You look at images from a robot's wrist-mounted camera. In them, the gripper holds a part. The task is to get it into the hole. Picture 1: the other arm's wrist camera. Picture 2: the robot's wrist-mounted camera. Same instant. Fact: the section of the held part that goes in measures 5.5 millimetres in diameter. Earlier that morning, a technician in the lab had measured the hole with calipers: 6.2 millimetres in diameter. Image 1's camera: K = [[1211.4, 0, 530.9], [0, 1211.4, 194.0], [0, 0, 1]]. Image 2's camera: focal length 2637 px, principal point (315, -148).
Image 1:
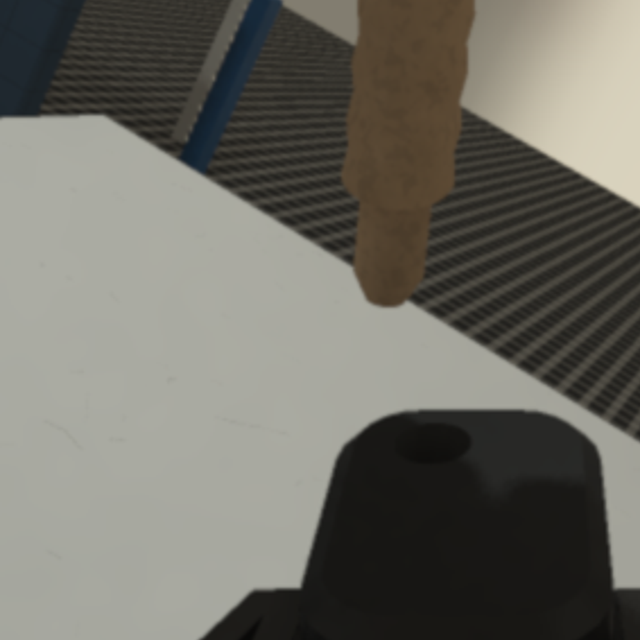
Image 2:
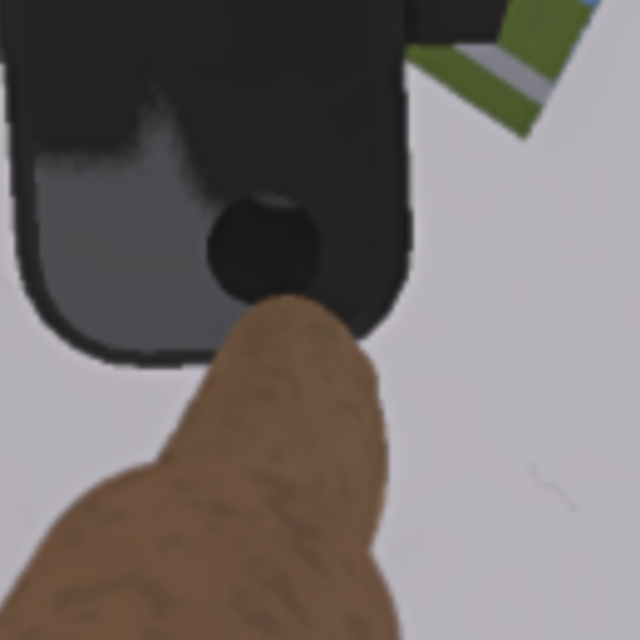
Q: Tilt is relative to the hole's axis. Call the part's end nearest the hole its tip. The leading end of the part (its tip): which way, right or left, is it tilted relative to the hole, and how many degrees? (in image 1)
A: Left, 7.8°

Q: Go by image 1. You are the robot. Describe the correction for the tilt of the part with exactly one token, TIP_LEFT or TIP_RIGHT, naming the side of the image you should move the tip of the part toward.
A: TIP_RIGHT

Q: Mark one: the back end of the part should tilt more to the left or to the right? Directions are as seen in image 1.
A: left

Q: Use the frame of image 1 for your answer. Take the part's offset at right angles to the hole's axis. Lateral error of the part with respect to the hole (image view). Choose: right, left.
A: Left

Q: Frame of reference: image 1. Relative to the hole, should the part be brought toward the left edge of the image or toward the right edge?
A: It should be brought toward the right edge.

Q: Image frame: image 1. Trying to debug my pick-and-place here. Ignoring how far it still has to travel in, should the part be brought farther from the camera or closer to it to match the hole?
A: Closer
